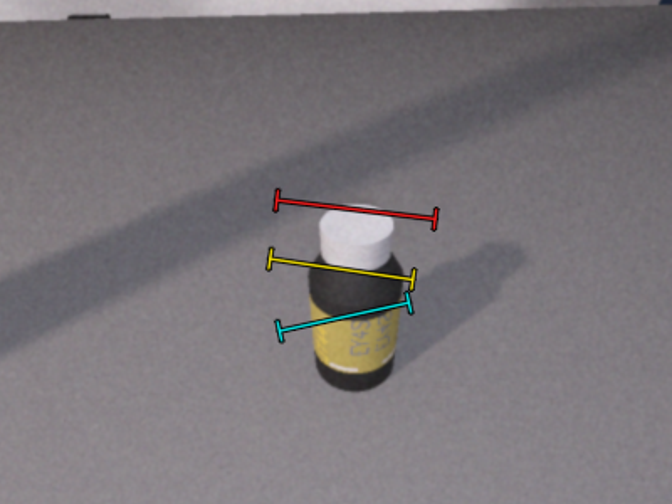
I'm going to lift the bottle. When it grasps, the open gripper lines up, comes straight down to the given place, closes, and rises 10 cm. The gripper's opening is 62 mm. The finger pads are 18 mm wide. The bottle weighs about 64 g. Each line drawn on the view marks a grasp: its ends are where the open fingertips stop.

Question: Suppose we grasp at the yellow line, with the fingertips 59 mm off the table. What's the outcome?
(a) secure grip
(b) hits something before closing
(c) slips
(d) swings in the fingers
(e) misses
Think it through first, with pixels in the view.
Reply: Open fingertips: [270, 258] and [412, 279]
Way in: clear.
The fingers overlap it by 23 mm from their tips.
Width at the pads: 37 mm
Once gripped, the pads press on it about 30° from head-on.
Weight: about 64 g
Center of mass: [355, 308], 1 mm horizontally from the middle of where it's gripped
The pads can hold that.
Answer: a
